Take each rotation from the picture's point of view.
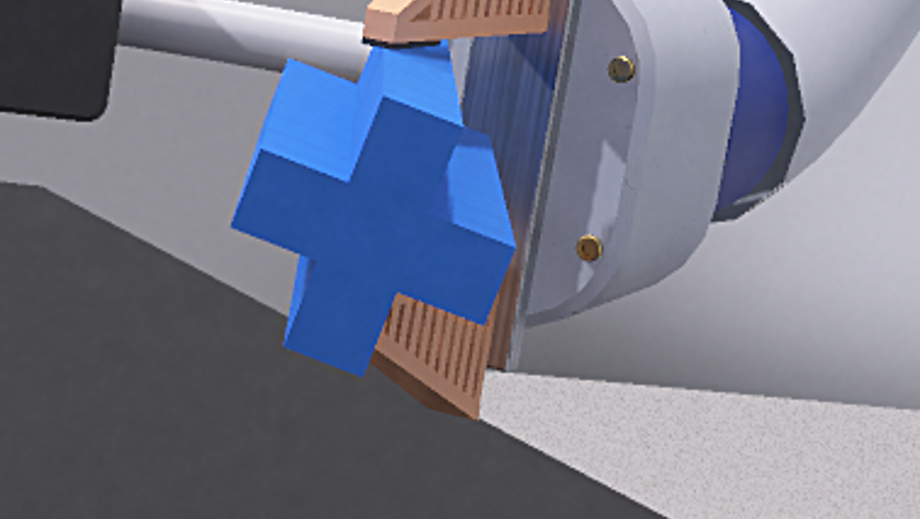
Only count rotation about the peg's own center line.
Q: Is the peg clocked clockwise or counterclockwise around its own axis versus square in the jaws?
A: clockwise
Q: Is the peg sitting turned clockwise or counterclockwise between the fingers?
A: clockwise
